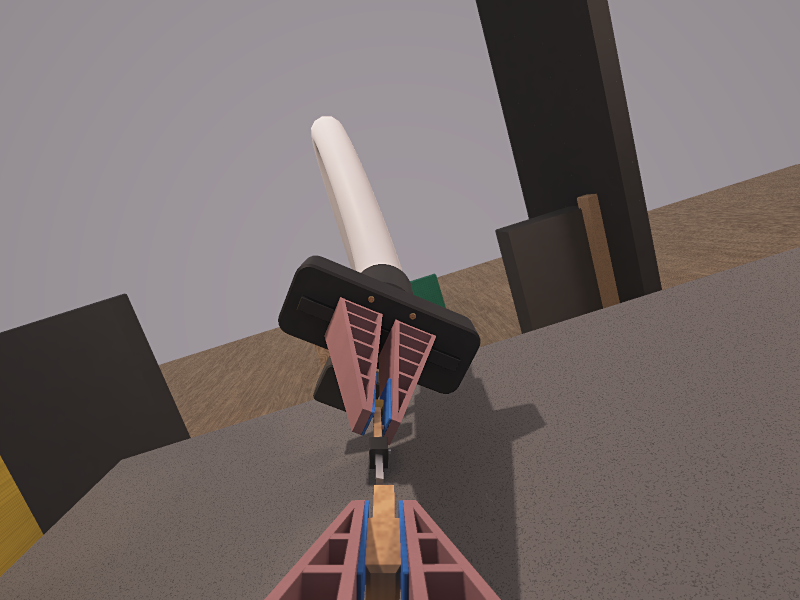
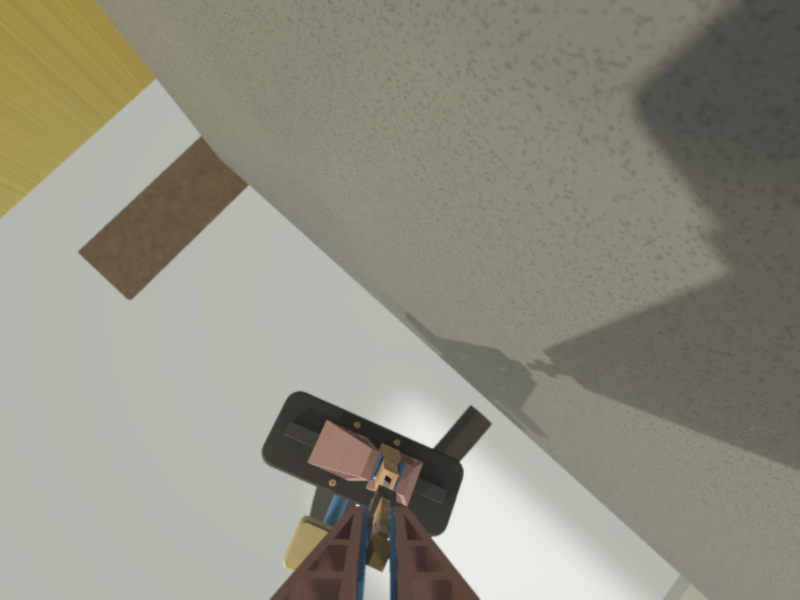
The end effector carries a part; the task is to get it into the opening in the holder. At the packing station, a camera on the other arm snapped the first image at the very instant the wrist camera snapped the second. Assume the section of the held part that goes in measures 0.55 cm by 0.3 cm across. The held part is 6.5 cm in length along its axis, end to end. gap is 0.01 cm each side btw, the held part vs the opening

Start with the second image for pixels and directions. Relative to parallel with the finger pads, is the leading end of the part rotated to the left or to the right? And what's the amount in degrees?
2° right
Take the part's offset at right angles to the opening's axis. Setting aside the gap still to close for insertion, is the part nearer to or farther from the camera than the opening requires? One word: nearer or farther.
nearer
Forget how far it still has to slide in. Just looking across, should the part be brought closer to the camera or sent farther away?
farther away
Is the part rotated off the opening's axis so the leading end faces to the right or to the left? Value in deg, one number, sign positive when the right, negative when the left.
2
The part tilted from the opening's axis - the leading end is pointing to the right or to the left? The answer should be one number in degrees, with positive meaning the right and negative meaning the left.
2
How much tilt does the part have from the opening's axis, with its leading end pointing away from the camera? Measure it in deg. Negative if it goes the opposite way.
1
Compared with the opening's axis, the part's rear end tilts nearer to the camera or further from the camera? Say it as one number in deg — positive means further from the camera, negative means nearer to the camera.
-1
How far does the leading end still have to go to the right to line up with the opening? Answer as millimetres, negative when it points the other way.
1
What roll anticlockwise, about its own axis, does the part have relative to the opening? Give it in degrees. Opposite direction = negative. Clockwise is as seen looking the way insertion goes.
0
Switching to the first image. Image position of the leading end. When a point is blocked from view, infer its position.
(379, 483)
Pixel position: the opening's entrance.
(384, 496)
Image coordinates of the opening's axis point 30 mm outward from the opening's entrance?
(384, 449)
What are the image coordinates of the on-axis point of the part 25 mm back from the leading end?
(378, 446)
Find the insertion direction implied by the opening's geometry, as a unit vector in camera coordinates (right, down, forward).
[0.03, 0.26, -0.96]
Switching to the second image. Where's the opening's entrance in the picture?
(386, 482)
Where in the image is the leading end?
(384, 486)
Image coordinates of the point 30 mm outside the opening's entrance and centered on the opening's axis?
(387, 509)
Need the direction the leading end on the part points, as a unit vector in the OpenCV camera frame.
[0.00, 0.08, 1.00]
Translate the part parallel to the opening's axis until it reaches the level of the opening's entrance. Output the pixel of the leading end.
(384, 479)
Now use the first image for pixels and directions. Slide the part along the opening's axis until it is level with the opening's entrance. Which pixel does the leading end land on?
(379, 498)
